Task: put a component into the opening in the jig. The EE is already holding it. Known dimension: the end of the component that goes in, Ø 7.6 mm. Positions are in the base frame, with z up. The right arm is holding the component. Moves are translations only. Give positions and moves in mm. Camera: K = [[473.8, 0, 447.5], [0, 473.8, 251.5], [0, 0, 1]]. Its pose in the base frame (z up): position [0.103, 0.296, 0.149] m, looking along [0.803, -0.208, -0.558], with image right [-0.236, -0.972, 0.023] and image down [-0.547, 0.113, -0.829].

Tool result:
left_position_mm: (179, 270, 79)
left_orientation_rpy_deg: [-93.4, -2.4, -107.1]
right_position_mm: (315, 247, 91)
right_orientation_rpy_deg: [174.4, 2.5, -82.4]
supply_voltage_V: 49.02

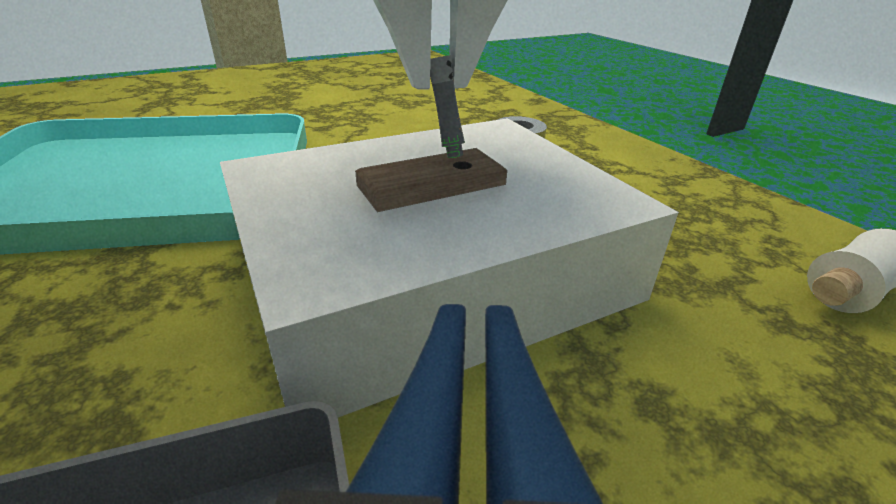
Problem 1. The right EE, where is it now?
(315, 247, 91)
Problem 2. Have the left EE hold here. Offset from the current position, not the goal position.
(0, 0, 0)
